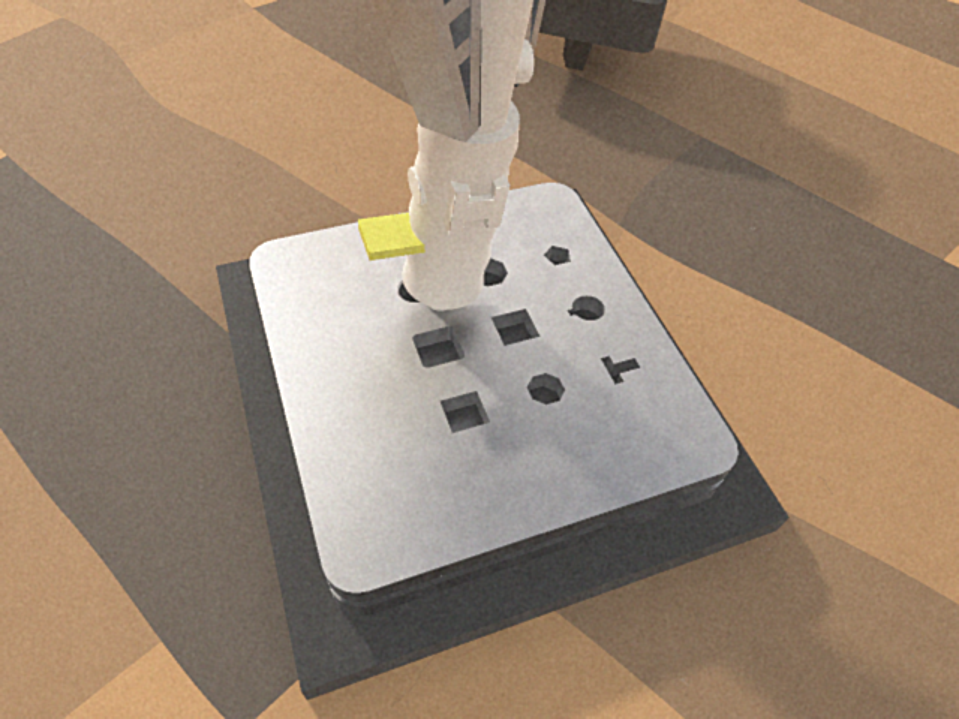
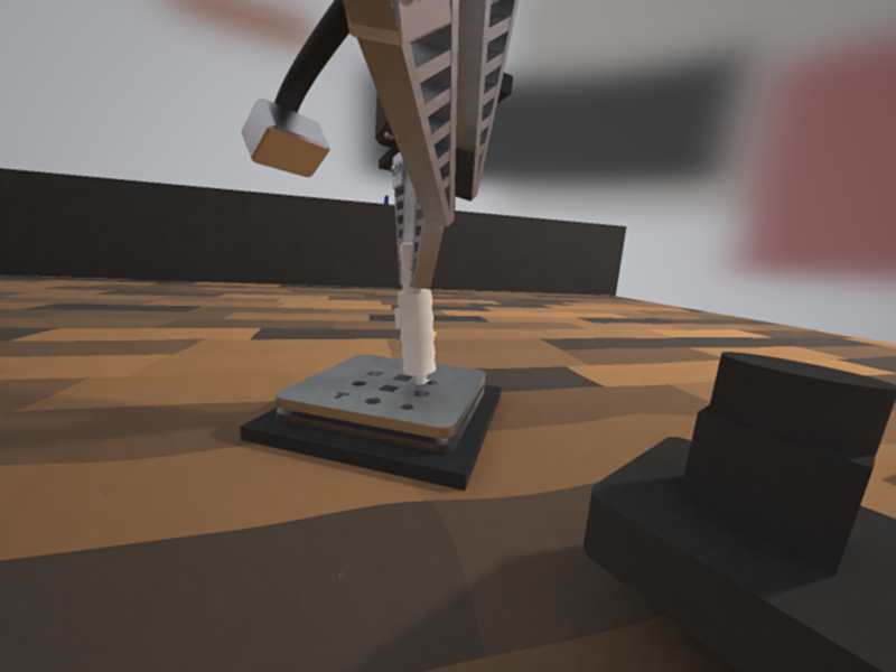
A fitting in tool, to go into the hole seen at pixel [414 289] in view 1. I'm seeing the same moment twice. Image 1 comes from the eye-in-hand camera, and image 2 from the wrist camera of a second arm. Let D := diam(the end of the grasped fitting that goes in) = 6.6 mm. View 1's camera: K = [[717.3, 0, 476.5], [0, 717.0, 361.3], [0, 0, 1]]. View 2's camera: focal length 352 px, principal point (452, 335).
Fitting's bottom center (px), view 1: (439, 300)
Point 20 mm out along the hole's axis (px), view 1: (412, 225)
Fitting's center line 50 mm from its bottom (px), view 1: (471, 116)
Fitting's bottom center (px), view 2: (420, 382)
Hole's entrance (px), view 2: (431, 382)
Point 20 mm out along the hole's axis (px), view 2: (433, 347)
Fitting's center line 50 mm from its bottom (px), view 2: (414, 293)
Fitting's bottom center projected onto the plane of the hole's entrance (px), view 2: (420, 383)
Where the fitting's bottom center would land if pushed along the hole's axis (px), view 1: (439, 301)
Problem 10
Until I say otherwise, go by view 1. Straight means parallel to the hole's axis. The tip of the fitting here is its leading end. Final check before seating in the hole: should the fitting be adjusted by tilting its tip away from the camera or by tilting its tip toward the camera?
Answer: It should be adjusted by tilting its tip 2° toward the camera.
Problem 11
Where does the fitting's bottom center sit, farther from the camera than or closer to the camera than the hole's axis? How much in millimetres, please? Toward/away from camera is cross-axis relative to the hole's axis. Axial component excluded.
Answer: Closer, 3.8 mm
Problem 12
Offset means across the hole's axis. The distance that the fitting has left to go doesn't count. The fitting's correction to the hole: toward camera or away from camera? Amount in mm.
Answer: Away from camera, 3.8 mm.
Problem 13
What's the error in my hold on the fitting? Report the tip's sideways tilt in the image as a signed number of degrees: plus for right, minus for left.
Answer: -6°
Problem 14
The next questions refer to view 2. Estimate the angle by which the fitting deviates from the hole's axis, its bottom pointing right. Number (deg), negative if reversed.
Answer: 5
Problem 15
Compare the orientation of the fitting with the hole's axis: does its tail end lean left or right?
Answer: Left
